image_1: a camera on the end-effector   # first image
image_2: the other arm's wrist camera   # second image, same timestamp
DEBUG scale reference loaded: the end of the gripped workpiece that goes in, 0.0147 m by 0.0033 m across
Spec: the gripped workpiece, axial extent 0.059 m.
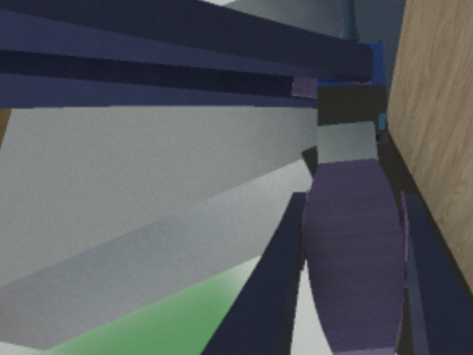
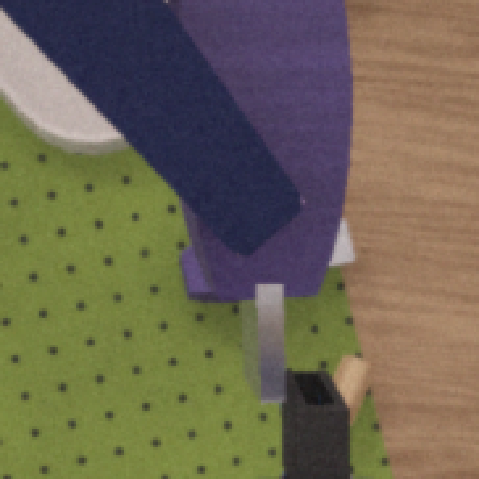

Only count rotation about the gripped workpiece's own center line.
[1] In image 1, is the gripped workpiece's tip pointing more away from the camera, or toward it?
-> Away
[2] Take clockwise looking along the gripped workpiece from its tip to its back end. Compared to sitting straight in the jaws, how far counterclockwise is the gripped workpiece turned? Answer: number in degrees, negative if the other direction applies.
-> -4
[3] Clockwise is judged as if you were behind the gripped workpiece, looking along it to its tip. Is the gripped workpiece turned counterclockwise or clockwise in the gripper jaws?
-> Counterclockwise
